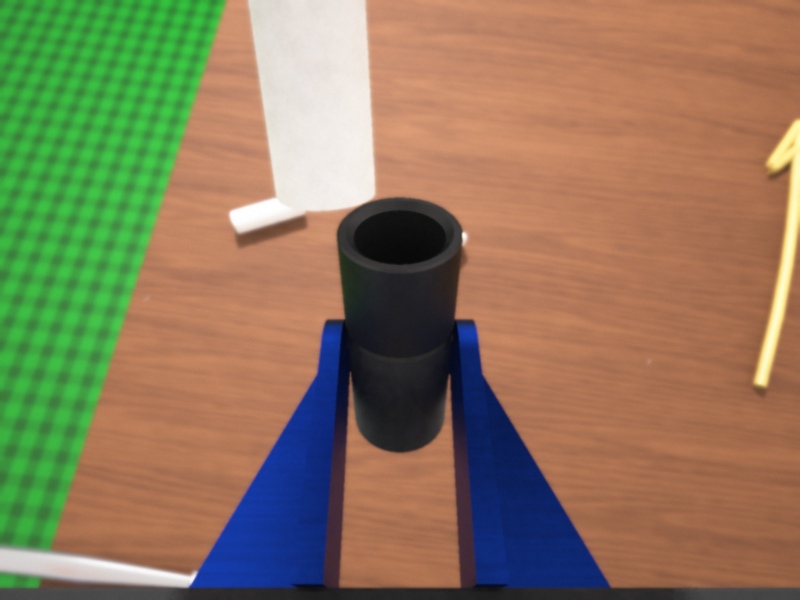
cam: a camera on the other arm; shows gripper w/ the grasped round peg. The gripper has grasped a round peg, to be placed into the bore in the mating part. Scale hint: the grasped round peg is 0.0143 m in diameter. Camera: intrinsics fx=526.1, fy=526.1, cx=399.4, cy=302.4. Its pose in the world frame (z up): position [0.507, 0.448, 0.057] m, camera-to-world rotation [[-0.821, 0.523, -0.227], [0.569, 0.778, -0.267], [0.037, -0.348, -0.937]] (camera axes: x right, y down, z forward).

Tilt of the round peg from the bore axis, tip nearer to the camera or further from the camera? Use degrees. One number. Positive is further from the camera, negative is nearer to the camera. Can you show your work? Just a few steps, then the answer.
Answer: If it were straight, the round peg would be seen about 58° from end-on
It's seen about 73° from end-on
Its tail end leans 73 - 58 = 15° further from the camera, so its tip points nearer to the camera
Final answer: -15

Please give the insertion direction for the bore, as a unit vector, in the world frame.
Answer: [0.22, 0.38, -0.90]

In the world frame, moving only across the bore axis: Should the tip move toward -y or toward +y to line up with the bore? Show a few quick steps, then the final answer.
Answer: Move to the right ≈ 10.8 mm, along [-0.86, 0.51, 0.00]
Move further from the camera ≈ -0.1 mm, along [-0.46, -0.77, -0.44]
y: 10.8 × 0.51 + -0.1 × -0.77 = 5.6 mm
Final answer: +y

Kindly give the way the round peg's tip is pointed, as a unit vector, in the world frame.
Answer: [0.33, 0.57, -0.76]

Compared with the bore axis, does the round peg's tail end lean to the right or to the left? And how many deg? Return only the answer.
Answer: 0°

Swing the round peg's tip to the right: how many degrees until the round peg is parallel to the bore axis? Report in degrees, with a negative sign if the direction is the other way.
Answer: 0
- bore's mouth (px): (399, 230)
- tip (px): (326, 194)
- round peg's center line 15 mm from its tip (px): (315, 85)
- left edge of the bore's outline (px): (353, 232)
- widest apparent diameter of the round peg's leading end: 98 px
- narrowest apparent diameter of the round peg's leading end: 29 px
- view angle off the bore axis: 54°
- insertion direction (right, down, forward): [0.00, 0.72, 0.69]
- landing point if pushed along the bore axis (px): (330, 233)
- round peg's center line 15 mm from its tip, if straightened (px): (315, 92)
